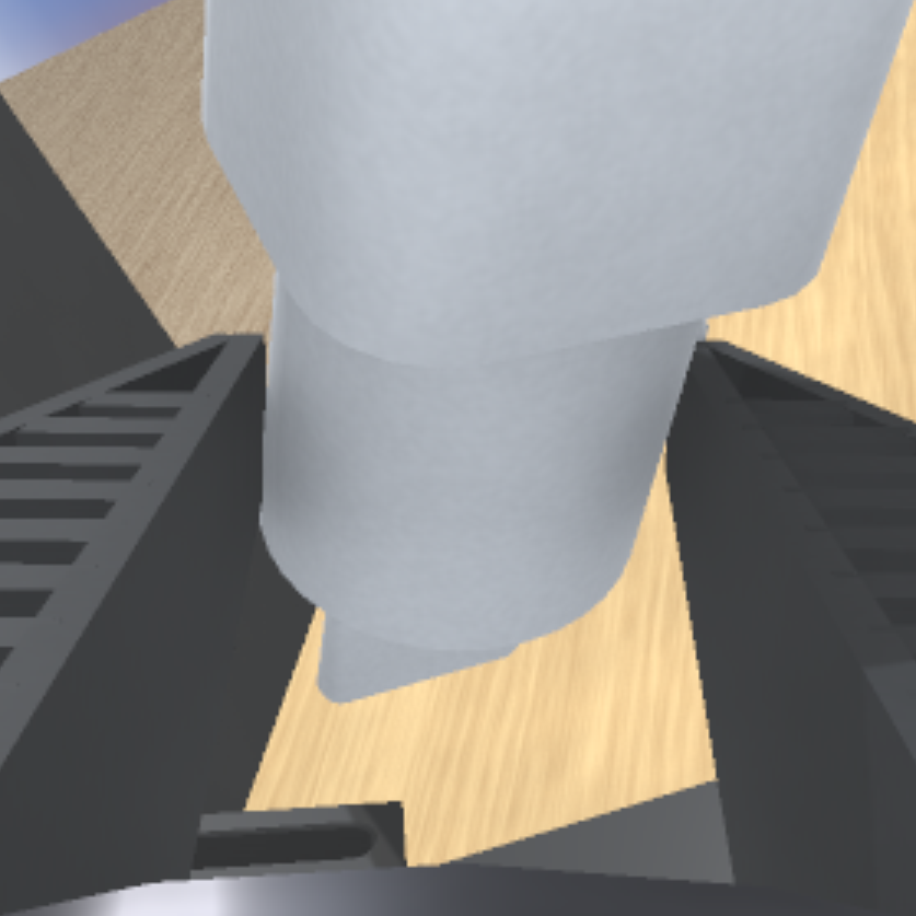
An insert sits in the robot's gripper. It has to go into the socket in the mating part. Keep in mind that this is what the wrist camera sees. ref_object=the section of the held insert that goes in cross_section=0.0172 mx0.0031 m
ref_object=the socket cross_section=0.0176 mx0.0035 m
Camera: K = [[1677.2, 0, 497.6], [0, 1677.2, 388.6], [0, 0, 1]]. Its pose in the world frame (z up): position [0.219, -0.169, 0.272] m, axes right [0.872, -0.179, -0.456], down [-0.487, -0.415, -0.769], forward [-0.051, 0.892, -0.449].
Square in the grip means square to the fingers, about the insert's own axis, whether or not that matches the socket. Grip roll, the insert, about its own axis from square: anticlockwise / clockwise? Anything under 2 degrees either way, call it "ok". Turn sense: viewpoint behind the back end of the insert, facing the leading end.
anticlockwise

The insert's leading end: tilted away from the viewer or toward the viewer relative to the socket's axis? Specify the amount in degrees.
19 degrees away

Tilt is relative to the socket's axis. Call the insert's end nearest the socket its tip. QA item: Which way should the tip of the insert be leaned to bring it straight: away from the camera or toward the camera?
The tip should be leaned 19° toward the camera.

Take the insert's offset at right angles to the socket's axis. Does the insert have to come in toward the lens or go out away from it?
in

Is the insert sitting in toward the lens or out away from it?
out

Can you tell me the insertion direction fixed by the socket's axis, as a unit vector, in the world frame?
[-0.45, 0.00, -0.89]

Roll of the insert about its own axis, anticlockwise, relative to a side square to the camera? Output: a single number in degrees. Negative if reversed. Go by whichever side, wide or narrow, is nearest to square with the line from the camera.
32

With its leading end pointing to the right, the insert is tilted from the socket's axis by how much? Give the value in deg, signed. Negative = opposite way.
-7

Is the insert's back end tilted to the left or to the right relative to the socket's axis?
right

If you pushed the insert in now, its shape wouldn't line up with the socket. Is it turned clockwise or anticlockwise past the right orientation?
It's turned anticlockwise past it.

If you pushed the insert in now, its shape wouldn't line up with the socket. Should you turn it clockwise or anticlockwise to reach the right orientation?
Turn it clockwise.

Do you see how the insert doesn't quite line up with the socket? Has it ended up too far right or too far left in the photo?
It's ended up too far right.

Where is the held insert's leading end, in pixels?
(419, 665)

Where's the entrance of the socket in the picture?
(250, 846)

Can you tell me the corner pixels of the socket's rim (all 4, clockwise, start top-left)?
(131, 839), (370, 822), (372, 854), (126, 872)

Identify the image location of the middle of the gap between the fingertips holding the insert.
(468, 402)

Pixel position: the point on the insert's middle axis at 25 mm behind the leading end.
(461, 443)

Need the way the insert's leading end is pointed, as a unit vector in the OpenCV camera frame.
[-0.15, 0.72, 0.68]

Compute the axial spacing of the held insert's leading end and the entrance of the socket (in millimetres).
4.8

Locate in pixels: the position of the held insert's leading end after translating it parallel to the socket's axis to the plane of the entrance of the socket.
(421, 715)

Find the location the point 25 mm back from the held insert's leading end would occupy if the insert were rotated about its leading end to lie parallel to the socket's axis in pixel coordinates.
(409, 376)
